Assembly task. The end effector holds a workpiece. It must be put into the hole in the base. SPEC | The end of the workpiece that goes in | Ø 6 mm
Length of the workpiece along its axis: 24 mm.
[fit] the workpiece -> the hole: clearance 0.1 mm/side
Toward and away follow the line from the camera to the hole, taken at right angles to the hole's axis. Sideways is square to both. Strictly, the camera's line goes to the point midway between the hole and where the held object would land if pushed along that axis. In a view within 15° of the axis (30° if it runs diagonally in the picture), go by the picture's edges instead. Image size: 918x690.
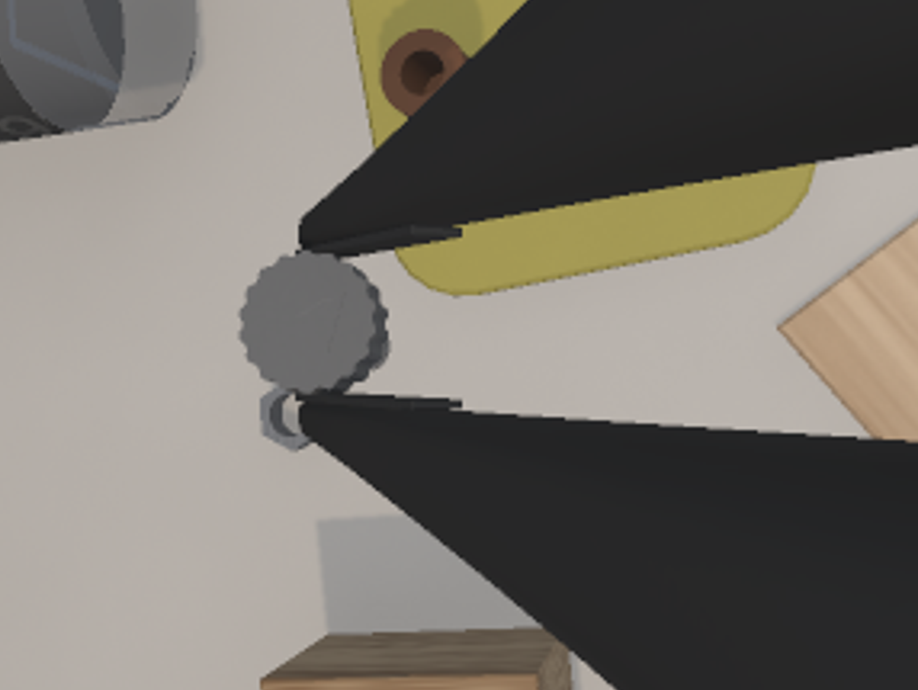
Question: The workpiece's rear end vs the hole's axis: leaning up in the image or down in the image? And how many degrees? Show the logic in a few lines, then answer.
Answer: Tip at (366, 347)
20 mm back along its center line: (318, 326)
If it were straight, that would be at (308, 345)
The difference has a component of 21.5 px up in the image
At about 9.61 px/mm, that's 21.5 / 9.61 = 2.2 mm
Its rear end leans asin(2.2 / 20) = 6° that way, so its tip points down in the image
Answer: 6 deg up
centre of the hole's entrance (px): (422, 72)
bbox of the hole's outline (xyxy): [400, 50, 444, 95]
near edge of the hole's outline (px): (442, 81)
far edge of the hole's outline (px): (402, 64)
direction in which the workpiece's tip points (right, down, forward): [0.26, 0.10, 0.96]
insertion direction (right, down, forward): [0.31, 0.00, 0.95]
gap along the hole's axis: 21.4 mm
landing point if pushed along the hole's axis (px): (413, 349)
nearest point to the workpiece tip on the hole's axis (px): (376, 30)
